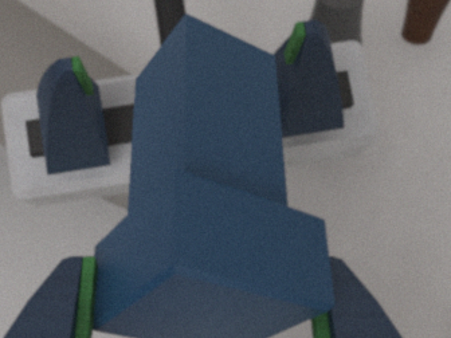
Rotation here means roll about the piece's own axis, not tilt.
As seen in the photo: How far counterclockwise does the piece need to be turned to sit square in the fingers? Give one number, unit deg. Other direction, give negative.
31
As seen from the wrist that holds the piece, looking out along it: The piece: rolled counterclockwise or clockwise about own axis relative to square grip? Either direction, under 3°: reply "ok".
Clockwise
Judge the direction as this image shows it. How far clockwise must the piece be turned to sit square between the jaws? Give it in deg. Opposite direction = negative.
-31
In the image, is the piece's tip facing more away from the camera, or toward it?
Away
